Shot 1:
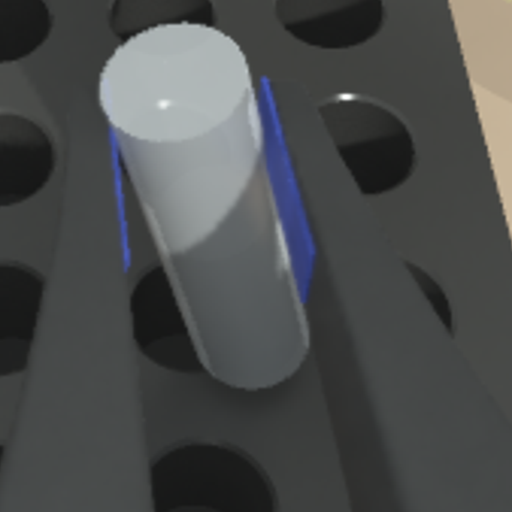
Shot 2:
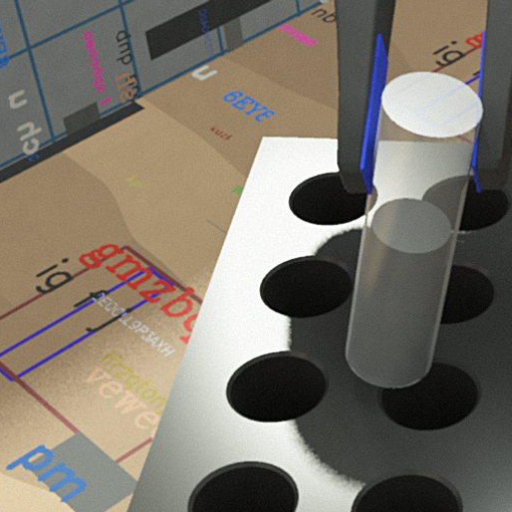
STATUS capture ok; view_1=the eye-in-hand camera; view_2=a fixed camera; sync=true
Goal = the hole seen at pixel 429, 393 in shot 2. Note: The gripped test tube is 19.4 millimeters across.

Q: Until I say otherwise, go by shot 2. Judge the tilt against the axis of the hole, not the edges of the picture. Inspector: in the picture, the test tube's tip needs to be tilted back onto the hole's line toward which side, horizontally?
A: Right
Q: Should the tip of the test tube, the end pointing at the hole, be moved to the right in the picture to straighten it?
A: Yes
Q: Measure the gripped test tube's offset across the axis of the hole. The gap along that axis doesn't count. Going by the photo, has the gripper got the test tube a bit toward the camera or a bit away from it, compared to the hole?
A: A bit away from the camera, 8.9 mm.
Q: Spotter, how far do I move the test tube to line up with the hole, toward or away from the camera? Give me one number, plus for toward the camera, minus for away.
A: +8.9 mm
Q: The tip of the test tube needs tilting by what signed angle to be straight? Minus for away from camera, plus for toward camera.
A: +6°
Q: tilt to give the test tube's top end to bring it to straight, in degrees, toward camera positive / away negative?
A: -6°
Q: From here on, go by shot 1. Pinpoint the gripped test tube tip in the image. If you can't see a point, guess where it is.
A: [251, 338]
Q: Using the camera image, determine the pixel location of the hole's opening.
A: [189, 312]
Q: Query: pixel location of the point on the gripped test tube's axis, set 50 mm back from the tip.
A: [202, 178]
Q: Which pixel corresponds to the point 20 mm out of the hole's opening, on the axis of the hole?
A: [193, 258]
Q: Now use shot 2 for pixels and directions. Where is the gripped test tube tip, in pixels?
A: [388, 357]
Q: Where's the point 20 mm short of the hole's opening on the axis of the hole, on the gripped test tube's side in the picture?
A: [423, 326]
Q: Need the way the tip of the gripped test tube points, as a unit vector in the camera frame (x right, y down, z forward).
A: [-0.17, 0.70, 0.70]
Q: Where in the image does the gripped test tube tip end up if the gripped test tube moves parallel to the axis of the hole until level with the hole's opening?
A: [389, 369]
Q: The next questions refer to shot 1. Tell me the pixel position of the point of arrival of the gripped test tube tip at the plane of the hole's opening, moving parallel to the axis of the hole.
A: [250, 347]
